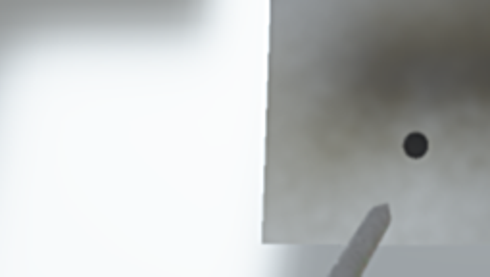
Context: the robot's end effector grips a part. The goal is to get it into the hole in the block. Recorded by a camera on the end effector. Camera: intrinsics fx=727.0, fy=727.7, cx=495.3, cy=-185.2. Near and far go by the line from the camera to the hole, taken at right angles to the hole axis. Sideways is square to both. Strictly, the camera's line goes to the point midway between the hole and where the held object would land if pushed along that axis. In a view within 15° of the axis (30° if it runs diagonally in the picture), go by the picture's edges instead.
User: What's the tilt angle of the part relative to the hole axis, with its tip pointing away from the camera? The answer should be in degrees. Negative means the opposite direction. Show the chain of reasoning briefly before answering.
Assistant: If it were straight, the part would be seen about 21° from end-on
It's seen about 23° from end-on
Its tail end leans 23 - 21 = 2° away from the camera, so its tip points toward the camera
Final answer: -2
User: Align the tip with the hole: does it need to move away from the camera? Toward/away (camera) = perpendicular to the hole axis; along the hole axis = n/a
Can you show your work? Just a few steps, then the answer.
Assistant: Tip at x=387, y=204, hole at x=415, y=145
Gap along the axis ≈ 24.3 mm
Pushed straight in, it lands at x=410, y=157
Its miss has a component of 13.2 px away from the camera
Scale that way ≈ 5.47 px/mm
Offset = 13.2 / 5.47 = 2.4 mm
Final answer: No
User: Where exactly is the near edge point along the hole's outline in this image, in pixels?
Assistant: x=421, y=133
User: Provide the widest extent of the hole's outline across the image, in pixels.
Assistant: 28 px
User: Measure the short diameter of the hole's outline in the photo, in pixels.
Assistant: 26 px
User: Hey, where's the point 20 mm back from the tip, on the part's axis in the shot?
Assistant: x=352, y=262
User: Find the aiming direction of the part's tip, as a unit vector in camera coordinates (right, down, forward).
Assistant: [0.08, 0.15, 0.99]
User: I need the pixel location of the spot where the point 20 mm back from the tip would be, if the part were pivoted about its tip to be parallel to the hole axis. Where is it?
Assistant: x=359, y=261
